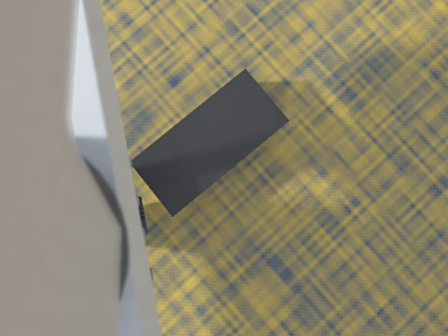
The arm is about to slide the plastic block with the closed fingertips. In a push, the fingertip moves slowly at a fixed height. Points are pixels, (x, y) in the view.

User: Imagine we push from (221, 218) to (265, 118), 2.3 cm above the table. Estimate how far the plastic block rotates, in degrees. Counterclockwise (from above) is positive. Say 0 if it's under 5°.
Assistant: 13
